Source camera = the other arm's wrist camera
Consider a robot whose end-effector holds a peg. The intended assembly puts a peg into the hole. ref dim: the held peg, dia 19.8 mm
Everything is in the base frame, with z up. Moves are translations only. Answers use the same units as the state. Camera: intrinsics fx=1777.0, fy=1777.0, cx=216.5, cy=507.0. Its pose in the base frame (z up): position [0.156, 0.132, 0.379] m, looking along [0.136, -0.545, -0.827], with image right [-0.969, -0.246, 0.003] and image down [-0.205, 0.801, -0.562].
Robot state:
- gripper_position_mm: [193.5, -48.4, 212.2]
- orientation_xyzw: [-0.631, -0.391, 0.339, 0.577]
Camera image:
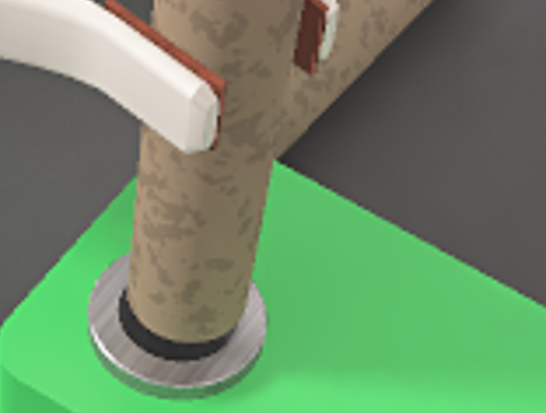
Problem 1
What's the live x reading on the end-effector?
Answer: 193.5 mm
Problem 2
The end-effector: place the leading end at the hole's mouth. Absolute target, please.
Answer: [194.6, -46.8, 210.0]
